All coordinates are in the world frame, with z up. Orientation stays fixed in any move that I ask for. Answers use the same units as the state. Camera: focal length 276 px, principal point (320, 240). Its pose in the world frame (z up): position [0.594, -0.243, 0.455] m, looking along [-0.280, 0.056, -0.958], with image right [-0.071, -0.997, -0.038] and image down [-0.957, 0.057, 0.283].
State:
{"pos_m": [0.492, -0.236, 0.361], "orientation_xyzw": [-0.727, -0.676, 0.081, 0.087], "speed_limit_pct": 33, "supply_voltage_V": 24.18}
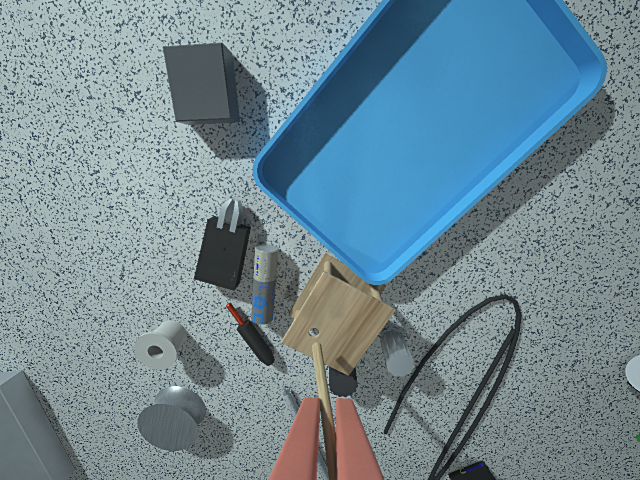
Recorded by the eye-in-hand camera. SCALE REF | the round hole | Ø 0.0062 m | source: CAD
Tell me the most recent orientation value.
[-0.727, -0.676, 0.081, 0.087]
